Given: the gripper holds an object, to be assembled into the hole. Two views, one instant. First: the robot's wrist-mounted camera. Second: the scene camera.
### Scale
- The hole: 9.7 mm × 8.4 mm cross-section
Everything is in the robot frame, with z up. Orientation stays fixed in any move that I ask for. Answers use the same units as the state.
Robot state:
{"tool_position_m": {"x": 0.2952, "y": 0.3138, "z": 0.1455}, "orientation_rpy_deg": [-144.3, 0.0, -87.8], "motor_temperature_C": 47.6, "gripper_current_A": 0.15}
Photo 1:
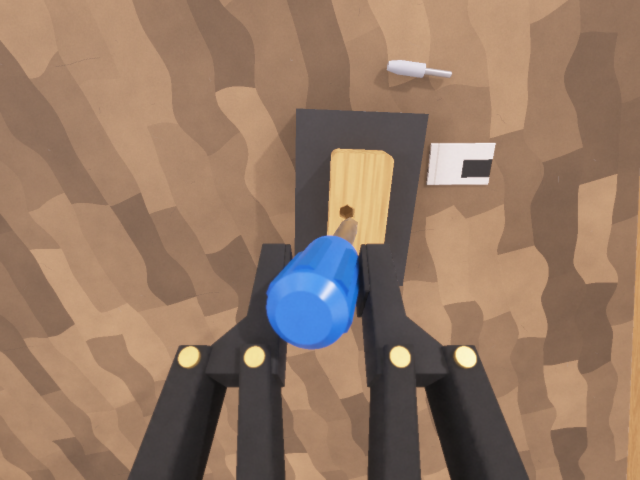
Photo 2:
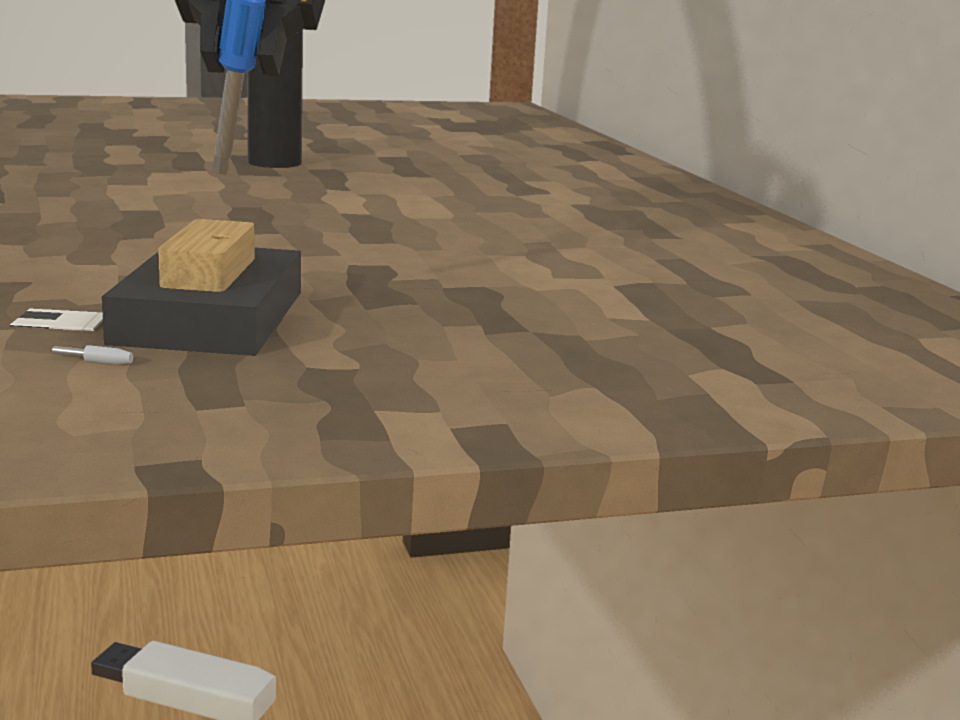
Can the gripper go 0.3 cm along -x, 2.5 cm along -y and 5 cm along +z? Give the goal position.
{"x": 0.2922, "y": 0.2888, "z": 0.1955}
